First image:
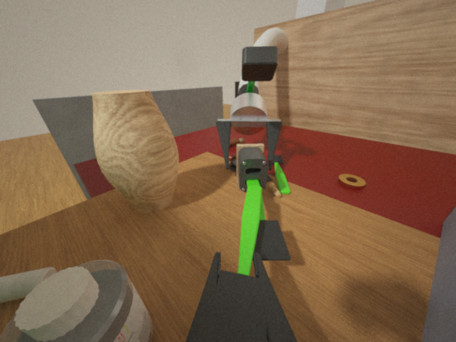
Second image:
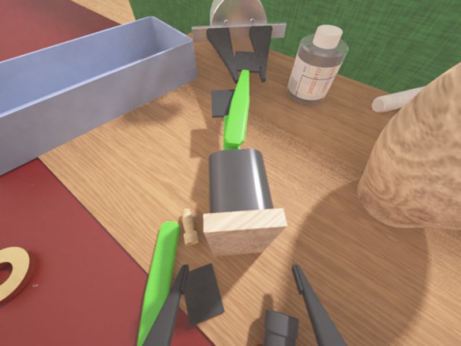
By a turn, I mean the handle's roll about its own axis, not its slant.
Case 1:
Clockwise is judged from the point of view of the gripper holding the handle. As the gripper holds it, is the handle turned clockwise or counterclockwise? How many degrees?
0°
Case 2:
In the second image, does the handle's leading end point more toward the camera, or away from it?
Toward
